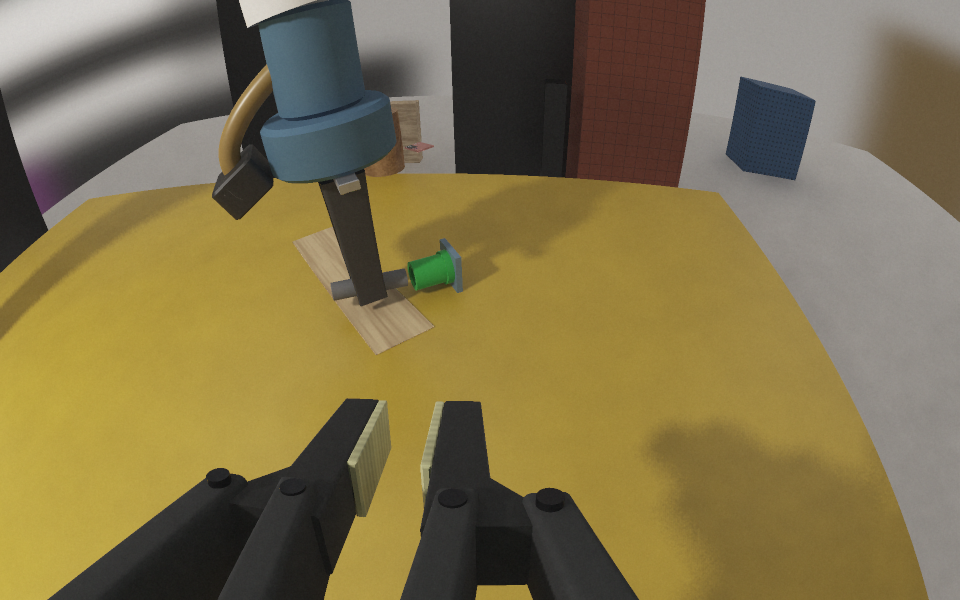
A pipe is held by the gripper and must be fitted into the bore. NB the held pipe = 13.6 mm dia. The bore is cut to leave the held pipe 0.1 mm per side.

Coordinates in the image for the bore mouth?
[412, 276]
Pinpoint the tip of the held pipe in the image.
[405, 277]
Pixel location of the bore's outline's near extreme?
[414, 275]
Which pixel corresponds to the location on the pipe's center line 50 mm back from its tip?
[340, 290]
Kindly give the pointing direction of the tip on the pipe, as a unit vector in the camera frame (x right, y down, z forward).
[0.93, -0.20, 0.31]
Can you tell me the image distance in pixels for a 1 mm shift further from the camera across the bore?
0.3
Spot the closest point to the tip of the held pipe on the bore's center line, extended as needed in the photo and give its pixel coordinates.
[405, 278]
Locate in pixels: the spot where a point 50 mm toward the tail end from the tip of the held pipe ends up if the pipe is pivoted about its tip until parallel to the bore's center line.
[342, 295]
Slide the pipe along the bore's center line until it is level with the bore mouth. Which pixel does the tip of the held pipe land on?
[412, 275]
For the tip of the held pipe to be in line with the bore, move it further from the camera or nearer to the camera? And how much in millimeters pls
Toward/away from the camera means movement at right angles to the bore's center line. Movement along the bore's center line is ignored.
Can't tell exactly from this view: somewhere between 0.0 mm and 15.0 mm further. A closer look or another angle would help.
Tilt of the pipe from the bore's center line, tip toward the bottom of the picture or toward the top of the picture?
down
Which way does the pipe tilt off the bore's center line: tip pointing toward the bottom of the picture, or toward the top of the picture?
down
